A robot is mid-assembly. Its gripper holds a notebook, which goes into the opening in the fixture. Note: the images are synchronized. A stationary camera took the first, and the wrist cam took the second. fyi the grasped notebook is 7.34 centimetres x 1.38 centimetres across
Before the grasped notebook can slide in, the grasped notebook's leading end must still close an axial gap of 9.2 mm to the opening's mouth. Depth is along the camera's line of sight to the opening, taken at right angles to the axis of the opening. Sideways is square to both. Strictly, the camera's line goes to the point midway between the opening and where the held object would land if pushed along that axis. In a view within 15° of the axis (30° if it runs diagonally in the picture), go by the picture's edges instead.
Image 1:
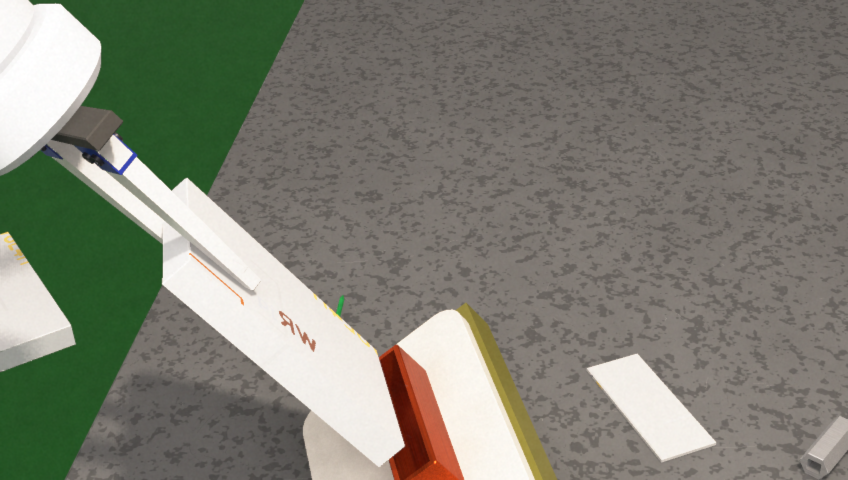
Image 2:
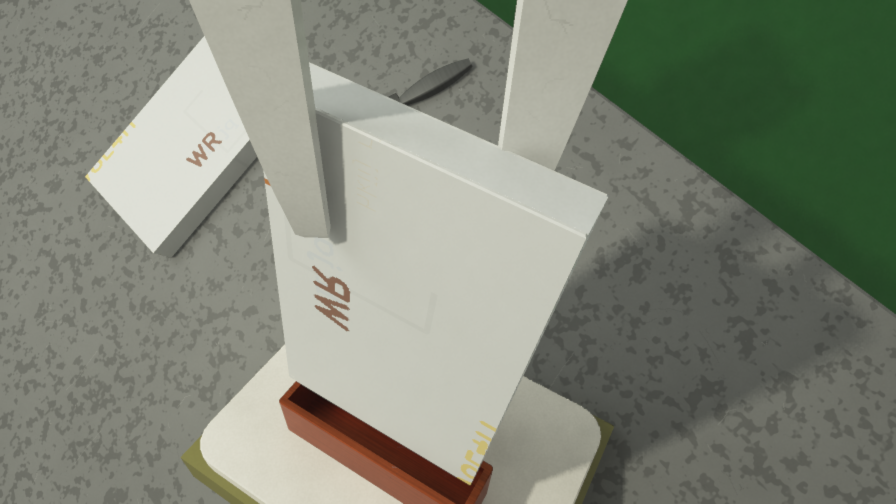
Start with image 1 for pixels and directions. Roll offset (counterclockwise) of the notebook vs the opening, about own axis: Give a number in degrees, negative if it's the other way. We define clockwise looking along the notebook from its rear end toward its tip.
2
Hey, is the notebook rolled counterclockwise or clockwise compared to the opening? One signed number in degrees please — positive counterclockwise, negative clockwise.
2
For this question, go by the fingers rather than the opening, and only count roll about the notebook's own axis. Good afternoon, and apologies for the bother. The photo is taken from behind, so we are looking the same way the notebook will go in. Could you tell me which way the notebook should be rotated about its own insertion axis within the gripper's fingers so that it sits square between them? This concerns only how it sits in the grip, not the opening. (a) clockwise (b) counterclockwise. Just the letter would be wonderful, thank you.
b
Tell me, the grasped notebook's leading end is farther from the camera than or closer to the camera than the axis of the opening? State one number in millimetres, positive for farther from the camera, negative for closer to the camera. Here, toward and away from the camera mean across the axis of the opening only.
1.1
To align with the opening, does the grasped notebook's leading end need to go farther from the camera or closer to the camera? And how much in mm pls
Closer, 1.1 mm
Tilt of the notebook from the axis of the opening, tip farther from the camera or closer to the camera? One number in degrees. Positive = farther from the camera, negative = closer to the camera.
-6
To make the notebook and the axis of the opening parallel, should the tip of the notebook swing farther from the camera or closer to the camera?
Farther
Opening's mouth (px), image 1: [396, 412]
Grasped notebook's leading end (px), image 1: [378, 405]
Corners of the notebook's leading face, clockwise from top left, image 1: [354, 369], [376, 350], [405, 446], [379, 467]
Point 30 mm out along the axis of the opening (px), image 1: [353, 374]
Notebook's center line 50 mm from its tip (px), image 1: [298, 335]
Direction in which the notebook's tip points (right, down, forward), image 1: [0.63, 0.63, 0.45]
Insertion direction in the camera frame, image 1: [0.59, 0.60, 0.54]
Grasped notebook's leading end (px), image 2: [386, 413]
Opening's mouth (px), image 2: [382, 432]
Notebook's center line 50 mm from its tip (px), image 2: [397, 333]
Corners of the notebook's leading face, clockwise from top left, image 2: [313, 349], [487, 450], [469, 485], [289, 377]
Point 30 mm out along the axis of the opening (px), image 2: [378, 390]
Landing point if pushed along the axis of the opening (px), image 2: [387, 425]
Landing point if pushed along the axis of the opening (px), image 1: [391, 416]
